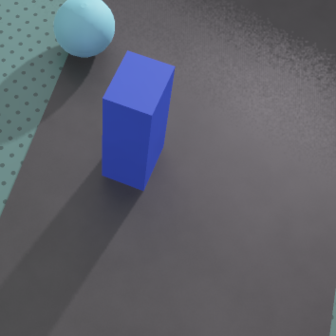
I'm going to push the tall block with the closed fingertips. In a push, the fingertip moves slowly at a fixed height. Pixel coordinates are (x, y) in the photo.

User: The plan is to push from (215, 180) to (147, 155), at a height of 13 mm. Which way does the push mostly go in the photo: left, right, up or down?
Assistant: left

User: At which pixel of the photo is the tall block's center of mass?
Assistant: (136, 124)

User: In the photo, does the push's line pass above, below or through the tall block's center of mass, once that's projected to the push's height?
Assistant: Through it

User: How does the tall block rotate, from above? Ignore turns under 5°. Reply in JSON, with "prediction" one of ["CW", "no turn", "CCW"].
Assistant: {"prediction": "no turn"}
